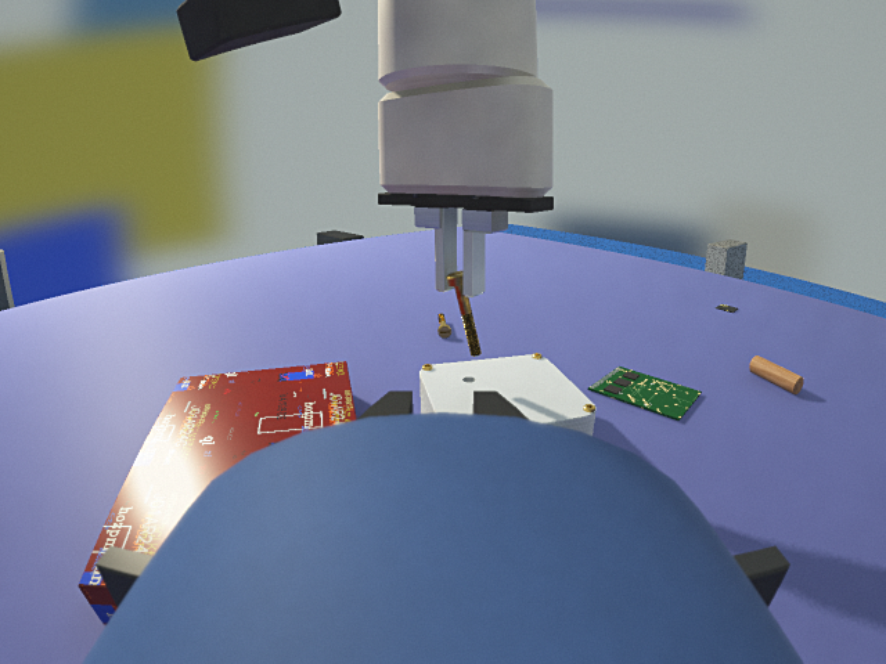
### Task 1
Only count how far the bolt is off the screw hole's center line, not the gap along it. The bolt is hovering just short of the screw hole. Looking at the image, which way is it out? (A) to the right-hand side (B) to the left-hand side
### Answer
A

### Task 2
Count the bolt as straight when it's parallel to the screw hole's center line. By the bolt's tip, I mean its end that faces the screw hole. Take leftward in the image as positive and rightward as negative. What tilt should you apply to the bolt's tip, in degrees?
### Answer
13°

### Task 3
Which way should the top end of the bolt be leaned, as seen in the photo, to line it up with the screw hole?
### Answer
Right

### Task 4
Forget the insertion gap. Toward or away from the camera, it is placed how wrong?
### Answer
Too much toward the camera

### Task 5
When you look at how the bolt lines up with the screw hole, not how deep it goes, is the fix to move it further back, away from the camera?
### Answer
Yes
